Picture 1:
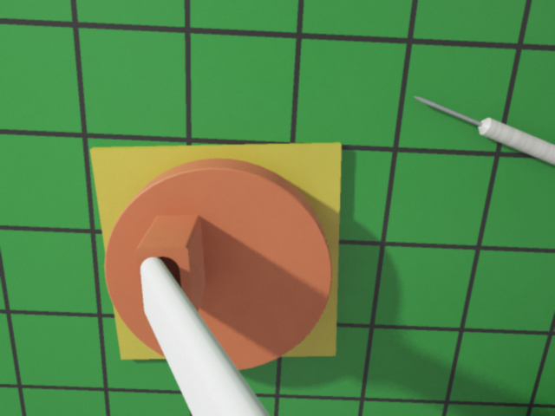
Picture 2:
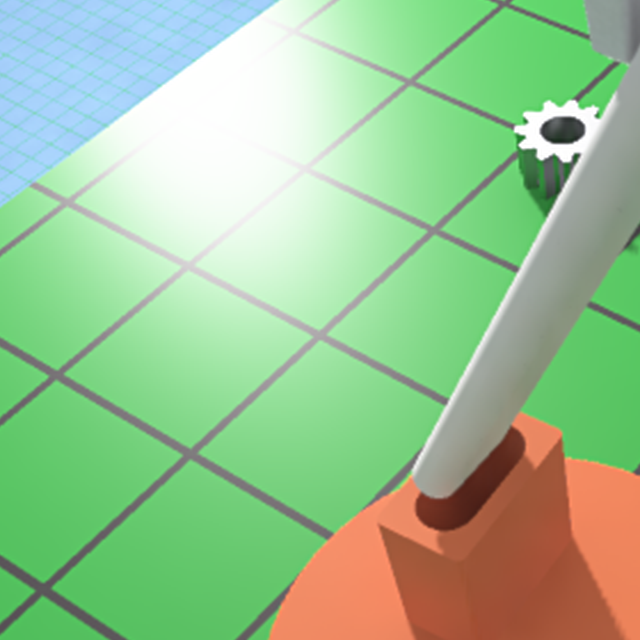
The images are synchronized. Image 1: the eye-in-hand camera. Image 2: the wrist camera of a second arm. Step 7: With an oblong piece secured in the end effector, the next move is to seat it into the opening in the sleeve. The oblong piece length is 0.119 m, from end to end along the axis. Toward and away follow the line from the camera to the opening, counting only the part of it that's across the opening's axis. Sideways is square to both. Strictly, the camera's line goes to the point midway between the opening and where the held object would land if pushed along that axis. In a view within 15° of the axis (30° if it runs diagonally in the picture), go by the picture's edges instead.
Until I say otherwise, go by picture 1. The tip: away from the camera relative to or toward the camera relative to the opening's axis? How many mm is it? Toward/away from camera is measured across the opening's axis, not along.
0.4 mm toward
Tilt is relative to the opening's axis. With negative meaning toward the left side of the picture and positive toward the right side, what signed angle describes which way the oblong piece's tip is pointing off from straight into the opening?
-20°
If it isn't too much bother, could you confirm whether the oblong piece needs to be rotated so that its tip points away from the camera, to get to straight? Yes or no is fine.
No
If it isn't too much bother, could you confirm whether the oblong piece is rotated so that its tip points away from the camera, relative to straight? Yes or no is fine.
Yes
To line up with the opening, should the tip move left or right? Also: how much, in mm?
4.4 mm right
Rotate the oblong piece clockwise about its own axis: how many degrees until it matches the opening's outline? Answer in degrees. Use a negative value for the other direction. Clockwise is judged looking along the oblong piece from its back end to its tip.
-1
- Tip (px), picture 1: (154,288)
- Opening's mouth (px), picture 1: (165,289)
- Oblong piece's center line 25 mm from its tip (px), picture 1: (168,313)
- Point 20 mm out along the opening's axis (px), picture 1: (154,316)
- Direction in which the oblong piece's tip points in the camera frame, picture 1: [-0.42, -0.21, 0.88]
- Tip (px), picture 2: (460,450)
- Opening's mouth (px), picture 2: (471,475)
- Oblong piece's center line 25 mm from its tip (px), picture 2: (498,384)
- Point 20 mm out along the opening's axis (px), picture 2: (457,407)
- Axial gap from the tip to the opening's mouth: 2.9 mm
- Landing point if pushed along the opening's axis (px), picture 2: (462,460)
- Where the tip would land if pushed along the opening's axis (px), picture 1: (155,284)
